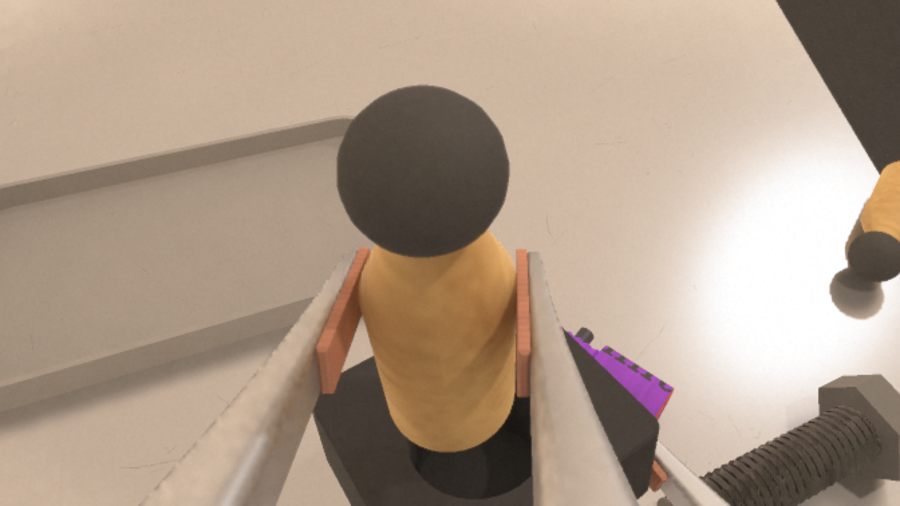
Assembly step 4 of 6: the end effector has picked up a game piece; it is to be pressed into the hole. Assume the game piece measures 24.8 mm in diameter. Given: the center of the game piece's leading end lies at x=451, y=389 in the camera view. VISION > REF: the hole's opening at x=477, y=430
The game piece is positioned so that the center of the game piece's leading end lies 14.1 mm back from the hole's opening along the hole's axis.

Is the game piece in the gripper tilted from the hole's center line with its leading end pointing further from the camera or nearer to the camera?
Further
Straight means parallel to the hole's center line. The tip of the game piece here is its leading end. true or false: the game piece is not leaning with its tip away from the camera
false
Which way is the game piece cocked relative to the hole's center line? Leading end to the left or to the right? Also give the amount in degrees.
0°
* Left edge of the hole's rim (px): x=406, y=439
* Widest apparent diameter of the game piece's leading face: 123 px
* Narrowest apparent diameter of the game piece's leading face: 113 px
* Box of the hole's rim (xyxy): [406, 371, 549, 499]
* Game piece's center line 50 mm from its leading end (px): x=431, y=227
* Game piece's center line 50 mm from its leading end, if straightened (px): x=428, y=182
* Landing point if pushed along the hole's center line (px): x=456, y=432
